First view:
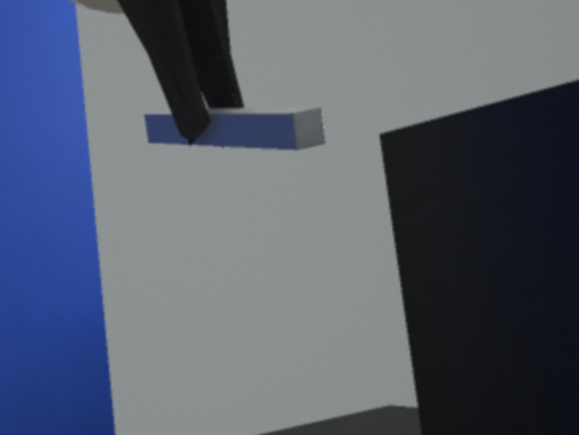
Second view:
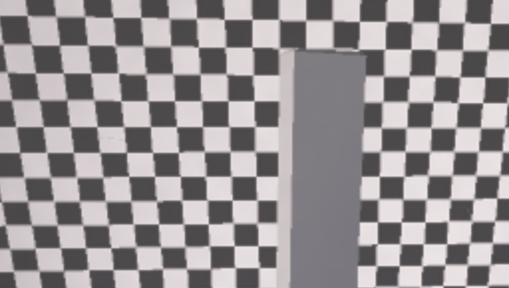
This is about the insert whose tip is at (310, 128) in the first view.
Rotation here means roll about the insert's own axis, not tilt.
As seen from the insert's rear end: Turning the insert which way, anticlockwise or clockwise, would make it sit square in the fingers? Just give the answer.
Anticlockwise

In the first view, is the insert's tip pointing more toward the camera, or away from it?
Toward
